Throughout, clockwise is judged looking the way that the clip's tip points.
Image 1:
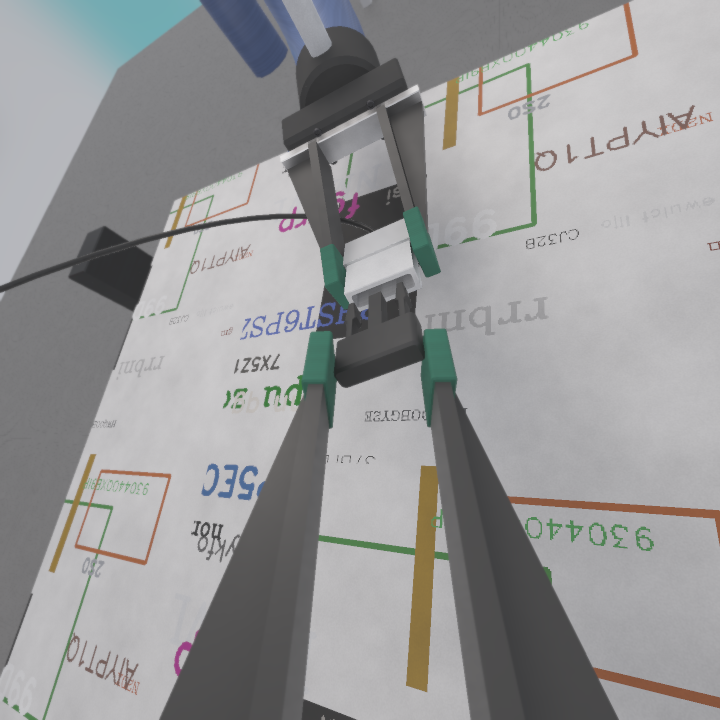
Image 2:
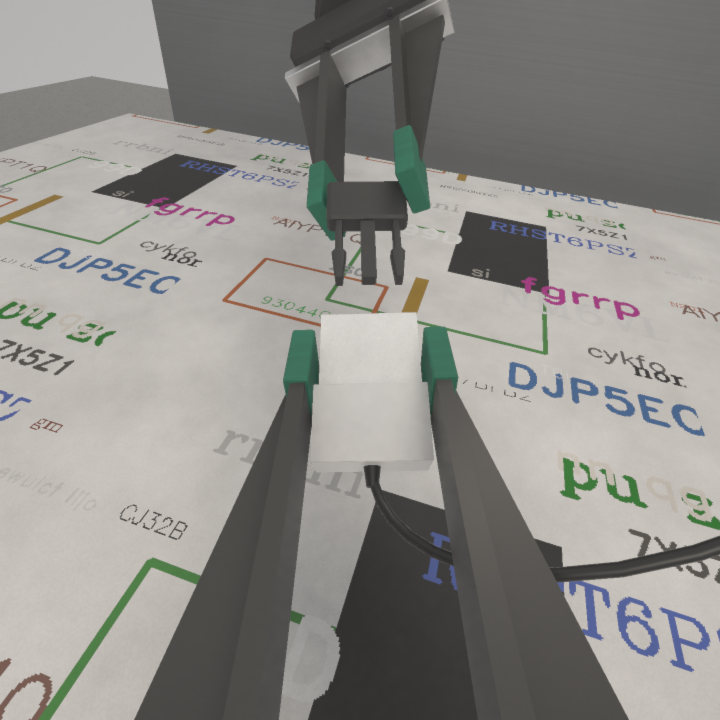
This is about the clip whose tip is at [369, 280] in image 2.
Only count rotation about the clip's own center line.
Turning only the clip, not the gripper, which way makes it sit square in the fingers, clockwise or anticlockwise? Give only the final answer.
clockwise
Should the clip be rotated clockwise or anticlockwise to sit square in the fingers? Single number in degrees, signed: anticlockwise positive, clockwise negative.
-24
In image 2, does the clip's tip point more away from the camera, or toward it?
toward
